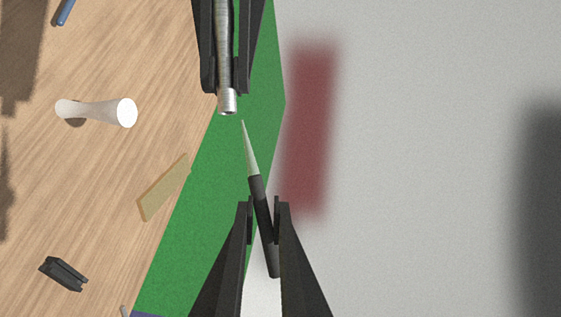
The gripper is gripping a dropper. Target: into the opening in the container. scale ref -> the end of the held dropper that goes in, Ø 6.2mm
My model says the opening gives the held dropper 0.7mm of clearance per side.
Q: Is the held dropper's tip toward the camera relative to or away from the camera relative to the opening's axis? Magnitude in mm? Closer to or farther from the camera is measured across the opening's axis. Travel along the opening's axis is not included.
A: Unclear from this view: probably between 9.0 mm toward and 1.0 mm away. A closer look or another angle would help.
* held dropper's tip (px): (241, 120)
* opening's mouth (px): (227, 113)
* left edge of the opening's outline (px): (220, 113)
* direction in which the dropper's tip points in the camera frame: [-0.22, -0.97, 0.06]
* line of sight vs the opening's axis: 77 deg
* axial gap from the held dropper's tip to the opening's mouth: 5.1 mm
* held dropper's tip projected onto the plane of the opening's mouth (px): (241, 110)
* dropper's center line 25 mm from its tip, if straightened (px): (244, 167)
